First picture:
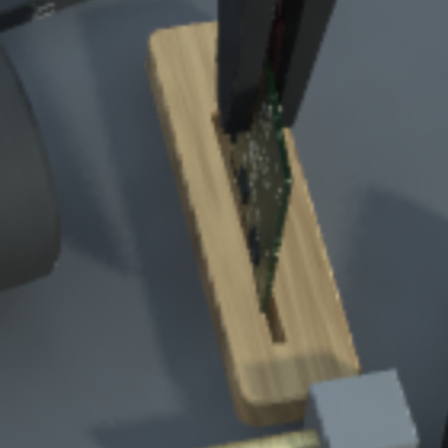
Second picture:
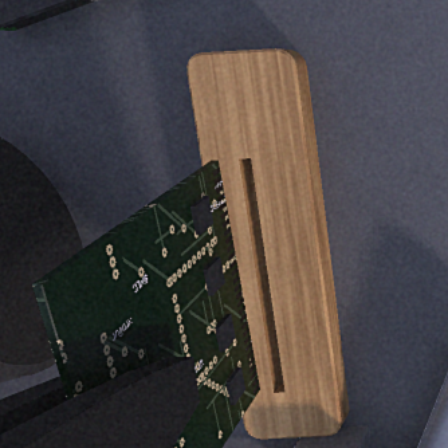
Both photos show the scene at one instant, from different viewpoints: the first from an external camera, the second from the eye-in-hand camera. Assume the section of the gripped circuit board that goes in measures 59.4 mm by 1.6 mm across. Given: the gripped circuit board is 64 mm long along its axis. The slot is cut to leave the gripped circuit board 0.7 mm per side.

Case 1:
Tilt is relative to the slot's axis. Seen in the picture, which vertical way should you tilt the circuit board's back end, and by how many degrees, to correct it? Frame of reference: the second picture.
Up, 10°
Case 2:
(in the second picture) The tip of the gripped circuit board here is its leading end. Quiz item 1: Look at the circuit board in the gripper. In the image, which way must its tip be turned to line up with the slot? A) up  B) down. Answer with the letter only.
B
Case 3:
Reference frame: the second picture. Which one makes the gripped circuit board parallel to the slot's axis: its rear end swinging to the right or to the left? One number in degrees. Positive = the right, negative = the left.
2
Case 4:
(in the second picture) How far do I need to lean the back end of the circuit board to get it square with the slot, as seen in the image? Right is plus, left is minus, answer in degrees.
2°
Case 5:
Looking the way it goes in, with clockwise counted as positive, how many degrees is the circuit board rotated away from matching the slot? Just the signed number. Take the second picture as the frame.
+3
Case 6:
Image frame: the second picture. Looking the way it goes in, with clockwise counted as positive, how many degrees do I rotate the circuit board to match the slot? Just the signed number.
-3
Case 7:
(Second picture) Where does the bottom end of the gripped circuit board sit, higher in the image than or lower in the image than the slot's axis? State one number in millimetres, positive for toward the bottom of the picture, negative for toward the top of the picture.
-3
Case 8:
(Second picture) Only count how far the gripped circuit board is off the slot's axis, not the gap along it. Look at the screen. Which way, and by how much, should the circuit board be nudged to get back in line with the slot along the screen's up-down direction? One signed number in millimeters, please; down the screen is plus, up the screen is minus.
+3 mm
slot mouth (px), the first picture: [247, 224]
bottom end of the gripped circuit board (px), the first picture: [240, 183]
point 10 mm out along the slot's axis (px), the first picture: [250, 197]
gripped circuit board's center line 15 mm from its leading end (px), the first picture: [245, 153]
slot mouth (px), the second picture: [262, 280]
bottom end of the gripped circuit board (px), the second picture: [237, 282]
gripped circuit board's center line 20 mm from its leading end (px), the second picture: [201, 321]
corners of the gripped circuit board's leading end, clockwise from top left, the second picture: [212, 164], [219, 164], [260, 385], [253, 385]
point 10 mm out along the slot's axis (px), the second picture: [248, 291]
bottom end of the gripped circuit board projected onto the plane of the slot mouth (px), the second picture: [255, 270]
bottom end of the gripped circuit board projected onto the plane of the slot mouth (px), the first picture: [237, 214]
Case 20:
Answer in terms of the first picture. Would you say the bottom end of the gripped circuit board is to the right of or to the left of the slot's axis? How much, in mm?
2 mm left
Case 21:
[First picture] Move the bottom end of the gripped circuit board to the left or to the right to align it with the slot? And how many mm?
2 mm right
